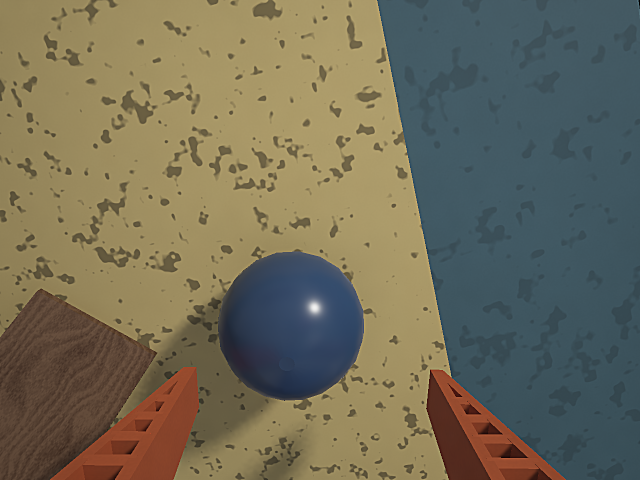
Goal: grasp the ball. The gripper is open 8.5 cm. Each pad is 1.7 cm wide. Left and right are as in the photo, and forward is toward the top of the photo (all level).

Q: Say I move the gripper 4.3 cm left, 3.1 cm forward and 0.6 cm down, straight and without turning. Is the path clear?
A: No.

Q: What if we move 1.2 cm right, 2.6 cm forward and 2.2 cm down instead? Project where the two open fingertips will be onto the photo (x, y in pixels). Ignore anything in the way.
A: (237, 297) and (448, 299)

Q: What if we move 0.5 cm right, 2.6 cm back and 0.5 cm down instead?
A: (220, 435) and (433, 436)

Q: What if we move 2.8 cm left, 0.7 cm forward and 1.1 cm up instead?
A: (103, 390) and (355, 393)

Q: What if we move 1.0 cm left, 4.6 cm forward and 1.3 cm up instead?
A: (139, 284) and (416, 287)

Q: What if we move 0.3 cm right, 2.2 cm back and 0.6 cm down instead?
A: (213, 424) and (426, 426)

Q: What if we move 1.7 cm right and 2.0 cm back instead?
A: (245, 432) and (467, 434)
